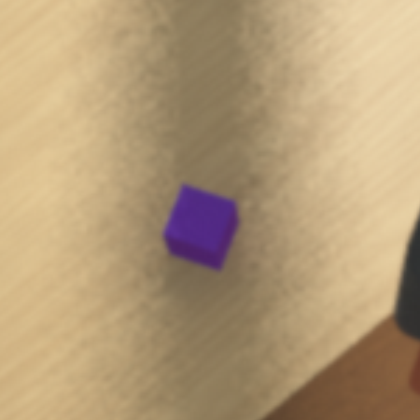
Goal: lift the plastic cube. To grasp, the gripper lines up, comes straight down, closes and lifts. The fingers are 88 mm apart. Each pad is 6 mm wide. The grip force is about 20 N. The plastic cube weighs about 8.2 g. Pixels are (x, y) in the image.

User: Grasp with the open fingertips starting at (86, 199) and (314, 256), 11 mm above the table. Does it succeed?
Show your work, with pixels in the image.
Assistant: Way in: clear.
The fingers overlap it by 9 mm from their tips.
Width at the pads: 20 mm
Once gripped, the pads press on it head-on.
Weight: about 8.2 g
Center of mass: (201, 228), 0 mm horizontally from the middle of where it's gripped
The pads can hold that.
Answer: Yes
